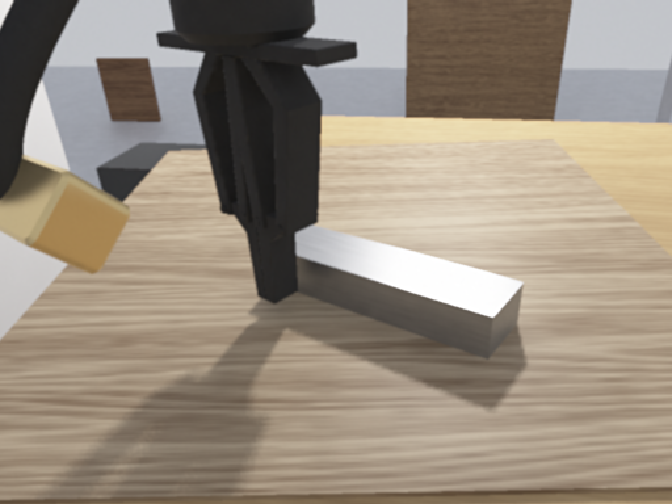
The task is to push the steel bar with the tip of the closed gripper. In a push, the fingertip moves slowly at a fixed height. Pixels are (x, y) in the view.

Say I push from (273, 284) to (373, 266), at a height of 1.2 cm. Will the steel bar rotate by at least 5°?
Yes.
